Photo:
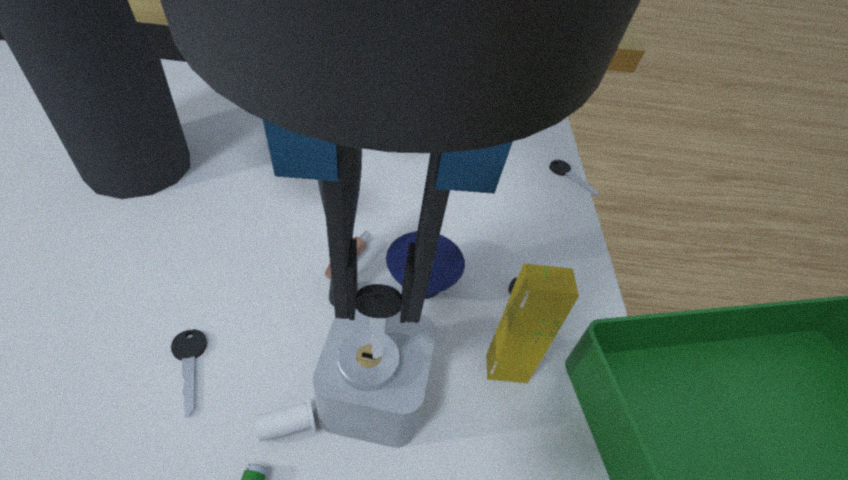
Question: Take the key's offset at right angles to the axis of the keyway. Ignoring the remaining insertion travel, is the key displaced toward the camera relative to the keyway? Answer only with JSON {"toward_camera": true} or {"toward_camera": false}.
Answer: {"toward_camera": true}
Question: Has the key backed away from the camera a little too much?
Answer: No
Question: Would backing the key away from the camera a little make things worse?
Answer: No
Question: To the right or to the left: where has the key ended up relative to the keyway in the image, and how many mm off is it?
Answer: To the right, 2.9 mm
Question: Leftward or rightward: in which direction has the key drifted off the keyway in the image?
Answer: Rightward
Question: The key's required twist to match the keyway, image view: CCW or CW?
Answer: CW
